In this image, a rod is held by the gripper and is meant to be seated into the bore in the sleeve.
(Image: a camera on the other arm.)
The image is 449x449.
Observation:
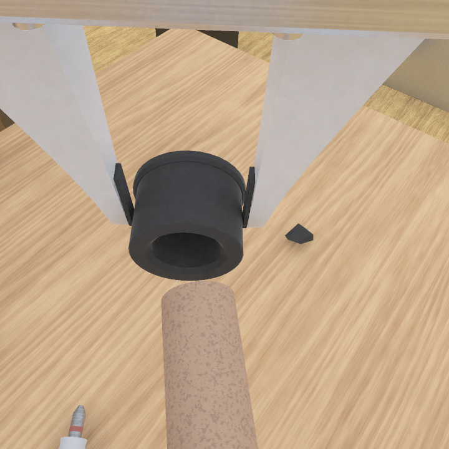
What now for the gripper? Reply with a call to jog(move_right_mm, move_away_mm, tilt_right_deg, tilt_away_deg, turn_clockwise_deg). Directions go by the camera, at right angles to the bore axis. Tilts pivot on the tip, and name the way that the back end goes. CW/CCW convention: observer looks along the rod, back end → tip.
jog(-4.2, 0.4, -7, 3, 0)
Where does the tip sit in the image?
(198, 299)
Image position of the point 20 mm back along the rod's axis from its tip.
(204, 365)
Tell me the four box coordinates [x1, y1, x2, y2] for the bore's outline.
[150, 236, 221, 272]
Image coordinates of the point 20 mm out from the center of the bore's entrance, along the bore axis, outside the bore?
(183, 313)
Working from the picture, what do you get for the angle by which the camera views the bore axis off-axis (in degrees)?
60
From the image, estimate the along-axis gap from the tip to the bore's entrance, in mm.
15.4
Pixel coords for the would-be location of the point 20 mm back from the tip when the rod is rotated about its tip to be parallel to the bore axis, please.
(195, 366)
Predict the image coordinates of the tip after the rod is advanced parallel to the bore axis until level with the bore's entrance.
(199, 255)
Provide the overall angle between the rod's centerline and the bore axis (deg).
7
